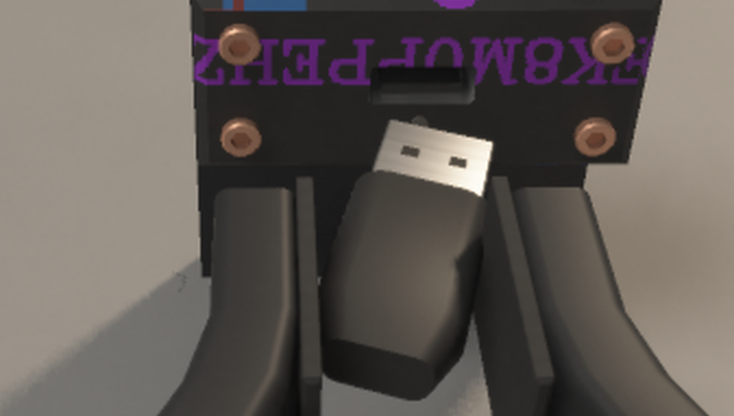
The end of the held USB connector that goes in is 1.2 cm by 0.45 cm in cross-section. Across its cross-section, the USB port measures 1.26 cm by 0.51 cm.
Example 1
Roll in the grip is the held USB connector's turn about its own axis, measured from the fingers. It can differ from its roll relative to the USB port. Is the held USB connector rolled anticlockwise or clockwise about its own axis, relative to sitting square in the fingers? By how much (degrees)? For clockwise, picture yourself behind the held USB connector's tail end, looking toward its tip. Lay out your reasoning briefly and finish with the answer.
Across its tip, its midline runs from [386, 134] to [490, 158]
Square in the fingers, that would run from [385, 139] to [491, 153]
So it's rolled about 6° clockwise
So: Clockwise, 6°
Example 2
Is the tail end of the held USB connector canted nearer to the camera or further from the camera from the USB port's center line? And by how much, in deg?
Nearer, 4°
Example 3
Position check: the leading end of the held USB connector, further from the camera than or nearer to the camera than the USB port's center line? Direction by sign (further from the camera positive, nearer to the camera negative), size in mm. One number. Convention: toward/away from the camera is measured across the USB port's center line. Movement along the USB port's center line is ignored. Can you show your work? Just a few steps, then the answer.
Tip at [438, 146], USB port at [422, 85]
Gap along the axis ≈ 11.3 mm
Pushed straight in, it lands at [427, 95]
Its miss has a component of 10.7 px further from the camera
Scale that way ≈ 7.13 px/mm
Offset = 10.7 / 7.13 = 1.5 mm
So: 1.5
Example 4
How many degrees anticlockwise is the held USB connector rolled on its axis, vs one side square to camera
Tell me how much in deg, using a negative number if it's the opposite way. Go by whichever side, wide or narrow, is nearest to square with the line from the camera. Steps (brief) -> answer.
Across its tip, its midline runs from [386, 134] to [490, 158]
Square to the camera, that would run from [387, 132] to [490, 160]
So it's rolled about 3° anticlockwise
So: 3
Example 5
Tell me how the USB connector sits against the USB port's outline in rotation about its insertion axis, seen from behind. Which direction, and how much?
Clockwise, 6 degrees
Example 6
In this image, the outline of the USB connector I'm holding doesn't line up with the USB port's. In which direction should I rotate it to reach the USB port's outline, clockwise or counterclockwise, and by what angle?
Counterclockwise, 6°.
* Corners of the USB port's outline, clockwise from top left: [371, 66], [477, 66], [473, 103], [369, 103]
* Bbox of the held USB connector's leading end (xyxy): [383, 118, 494, 174]
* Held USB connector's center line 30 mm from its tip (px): [391, 313]
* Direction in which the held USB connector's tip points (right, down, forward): [0.26, -0.58, 0.77]
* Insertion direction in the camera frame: [0.01, -0.61, 0.80]
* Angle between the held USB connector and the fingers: 15°
